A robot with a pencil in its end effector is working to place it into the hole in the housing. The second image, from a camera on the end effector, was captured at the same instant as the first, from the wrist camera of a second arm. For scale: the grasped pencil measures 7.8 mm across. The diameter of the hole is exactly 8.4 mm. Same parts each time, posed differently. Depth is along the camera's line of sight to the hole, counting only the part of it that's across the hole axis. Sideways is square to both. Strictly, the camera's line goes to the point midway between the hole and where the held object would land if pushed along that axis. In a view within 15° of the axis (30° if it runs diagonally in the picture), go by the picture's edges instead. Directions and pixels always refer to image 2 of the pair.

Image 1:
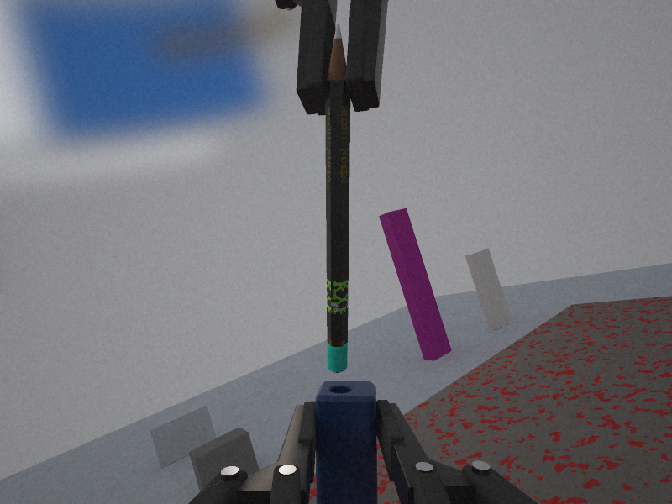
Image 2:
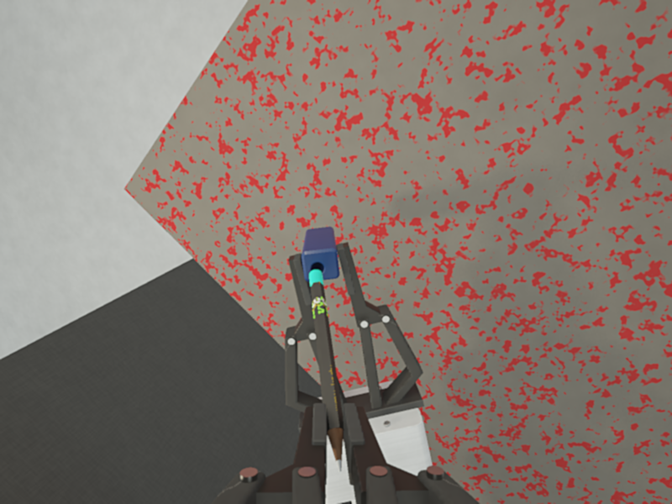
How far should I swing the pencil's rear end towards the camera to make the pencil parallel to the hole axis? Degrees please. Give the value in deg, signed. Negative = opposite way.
19

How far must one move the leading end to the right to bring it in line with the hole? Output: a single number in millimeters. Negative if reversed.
1

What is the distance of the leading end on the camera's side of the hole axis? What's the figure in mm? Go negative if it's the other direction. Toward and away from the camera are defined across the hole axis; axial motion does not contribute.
-1

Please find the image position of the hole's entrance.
(317, 268)

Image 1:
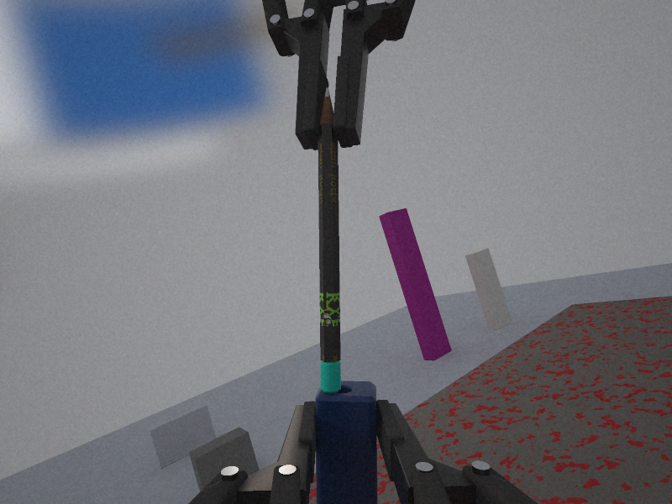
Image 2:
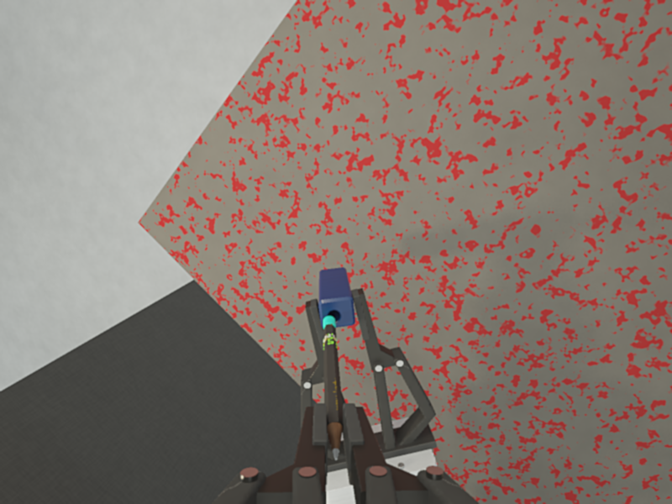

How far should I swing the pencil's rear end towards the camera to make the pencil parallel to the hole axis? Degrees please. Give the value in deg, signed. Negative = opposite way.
0

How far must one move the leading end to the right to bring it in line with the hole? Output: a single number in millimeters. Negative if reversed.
3

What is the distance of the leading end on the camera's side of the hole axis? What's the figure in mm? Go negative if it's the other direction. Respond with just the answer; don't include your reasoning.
-3

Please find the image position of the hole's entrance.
(334, 316)

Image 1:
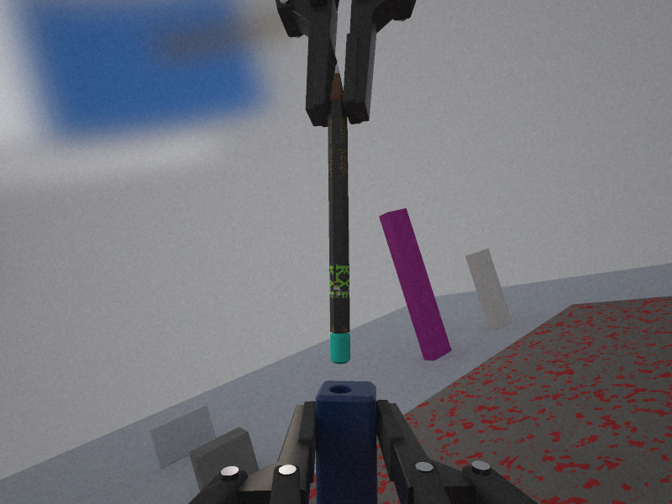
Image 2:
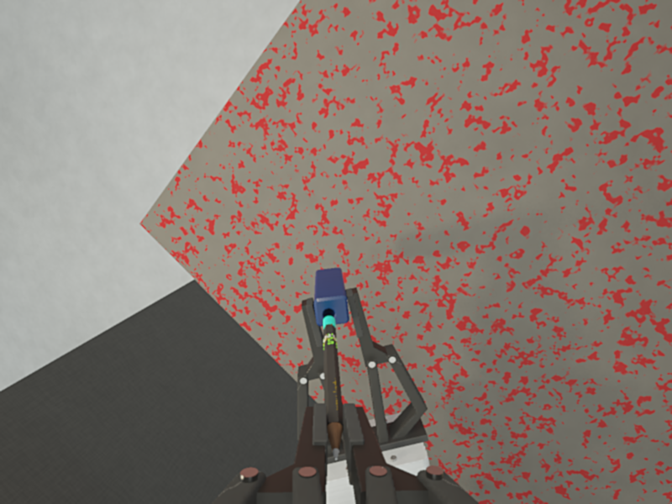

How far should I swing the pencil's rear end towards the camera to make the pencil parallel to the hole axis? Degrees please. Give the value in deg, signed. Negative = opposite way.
0

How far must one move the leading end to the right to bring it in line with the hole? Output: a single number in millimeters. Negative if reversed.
0

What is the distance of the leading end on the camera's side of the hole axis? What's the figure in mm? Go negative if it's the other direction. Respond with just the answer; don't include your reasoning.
0

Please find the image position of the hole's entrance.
(328, 314)

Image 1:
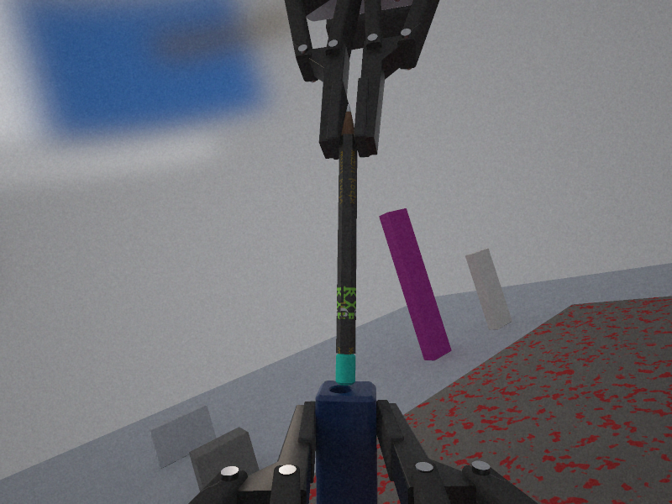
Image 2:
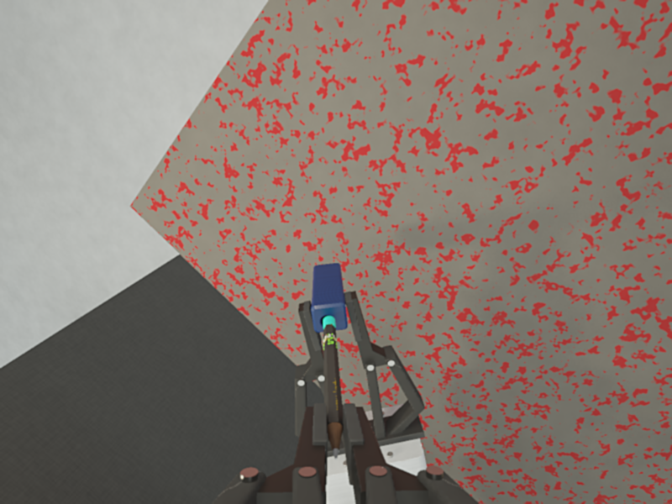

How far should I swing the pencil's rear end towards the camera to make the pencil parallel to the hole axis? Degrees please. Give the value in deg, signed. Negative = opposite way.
-7

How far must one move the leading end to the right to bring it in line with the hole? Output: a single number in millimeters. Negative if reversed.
-2

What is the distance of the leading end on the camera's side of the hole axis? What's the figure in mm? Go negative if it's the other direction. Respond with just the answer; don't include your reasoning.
1

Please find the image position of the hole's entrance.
(326, 321)

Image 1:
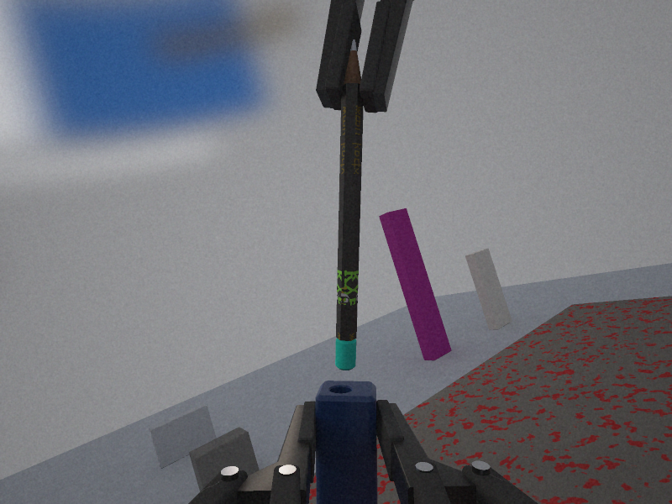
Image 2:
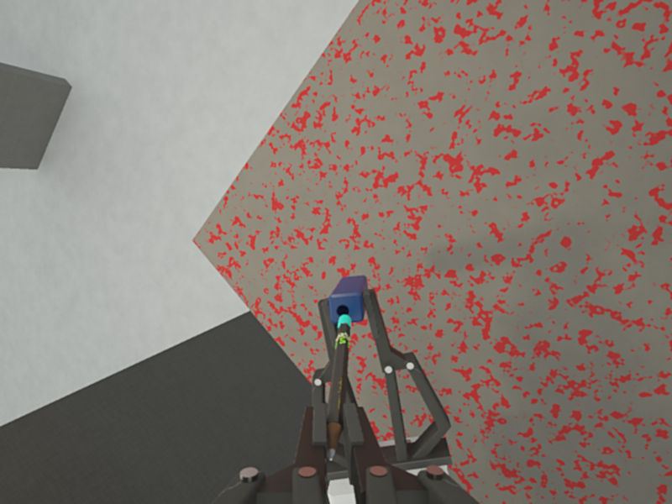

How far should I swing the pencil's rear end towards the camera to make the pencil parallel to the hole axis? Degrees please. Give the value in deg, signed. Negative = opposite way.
6

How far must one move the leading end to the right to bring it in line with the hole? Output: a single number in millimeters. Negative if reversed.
-3

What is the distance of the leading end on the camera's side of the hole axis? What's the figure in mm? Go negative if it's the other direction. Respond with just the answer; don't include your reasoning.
-2

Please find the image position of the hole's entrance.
(342, 311)
